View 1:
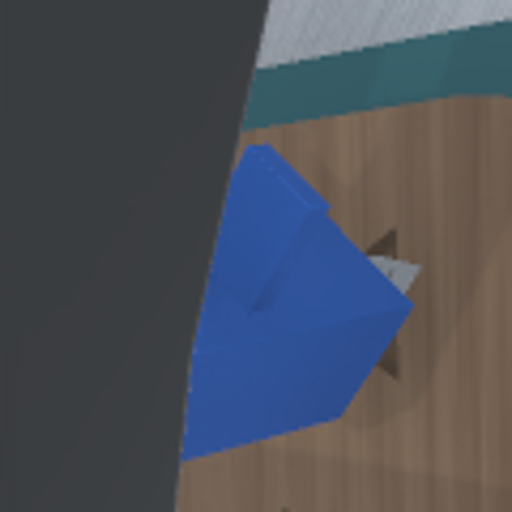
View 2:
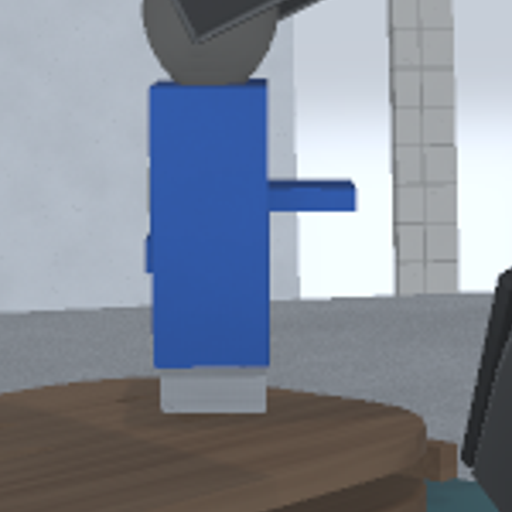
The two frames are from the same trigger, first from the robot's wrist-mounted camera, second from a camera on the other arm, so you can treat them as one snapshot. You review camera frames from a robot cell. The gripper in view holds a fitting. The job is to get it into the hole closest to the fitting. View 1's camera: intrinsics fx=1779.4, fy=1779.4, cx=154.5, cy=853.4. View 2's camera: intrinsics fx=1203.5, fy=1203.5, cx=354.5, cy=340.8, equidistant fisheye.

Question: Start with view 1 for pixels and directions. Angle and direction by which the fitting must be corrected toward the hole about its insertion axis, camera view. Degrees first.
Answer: 43° counterclockwise
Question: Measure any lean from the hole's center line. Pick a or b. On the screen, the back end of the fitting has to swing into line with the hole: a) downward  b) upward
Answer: b
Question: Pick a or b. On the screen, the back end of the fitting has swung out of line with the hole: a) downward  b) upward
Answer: a
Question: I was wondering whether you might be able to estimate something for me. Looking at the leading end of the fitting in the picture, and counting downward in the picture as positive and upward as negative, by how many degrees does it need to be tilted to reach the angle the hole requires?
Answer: +5°
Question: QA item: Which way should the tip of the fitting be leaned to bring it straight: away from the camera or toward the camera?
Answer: The tip should be leaned 7° toward the camera.
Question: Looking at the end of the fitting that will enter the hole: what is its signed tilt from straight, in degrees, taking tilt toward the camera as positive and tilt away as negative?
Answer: -7°
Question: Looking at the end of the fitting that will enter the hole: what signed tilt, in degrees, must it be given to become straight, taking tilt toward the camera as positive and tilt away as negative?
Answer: 7°
